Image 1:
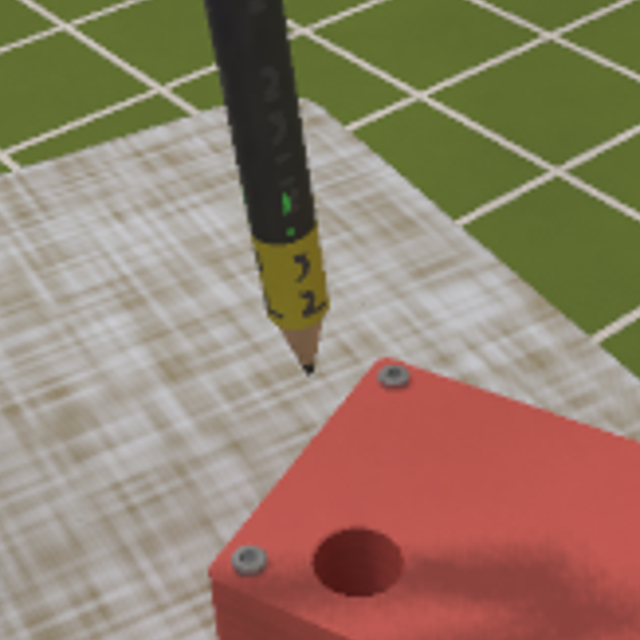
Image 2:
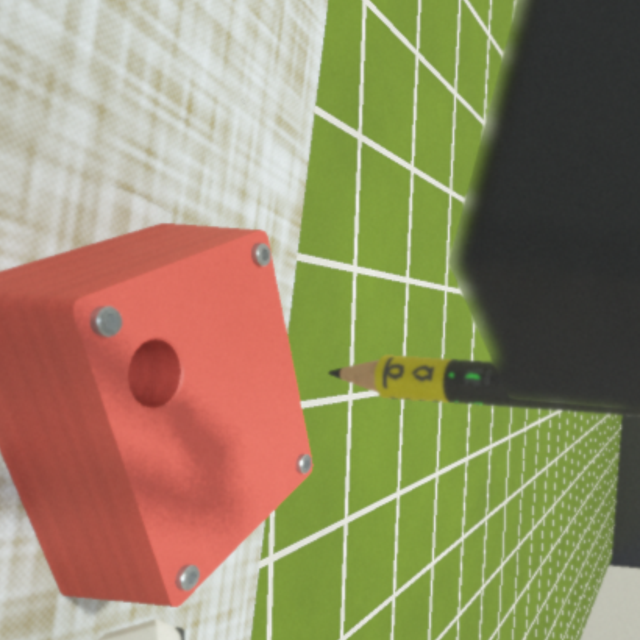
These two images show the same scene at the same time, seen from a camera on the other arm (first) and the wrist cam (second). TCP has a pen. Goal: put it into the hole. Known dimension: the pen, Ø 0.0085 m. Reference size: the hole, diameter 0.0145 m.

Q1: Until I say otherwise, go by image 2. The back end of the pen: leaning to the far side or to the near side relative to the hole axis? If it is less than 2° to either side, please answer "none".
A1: near side
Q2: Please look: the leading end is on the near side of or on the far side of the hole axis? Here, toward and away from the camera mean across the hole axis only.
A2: near side
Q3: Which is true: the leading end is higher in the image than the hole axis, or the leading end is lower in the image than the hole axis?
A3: higher
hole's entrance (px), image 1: [358, 560]
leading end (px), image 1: [309, 374]
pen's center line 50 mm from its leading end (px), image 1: [252, 49]
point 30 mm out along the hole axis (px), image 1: [357, 422]
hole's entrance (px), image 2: [157, 373]
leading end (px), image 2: [329, 372]
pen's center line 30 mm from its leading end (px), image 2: [472, 382]
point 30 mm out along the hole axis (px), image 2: [296, 385]
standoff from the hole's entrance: 40 mm
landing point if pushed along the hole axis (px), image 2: [137, 357]
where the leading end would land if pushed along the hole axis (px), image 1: [317, 563]
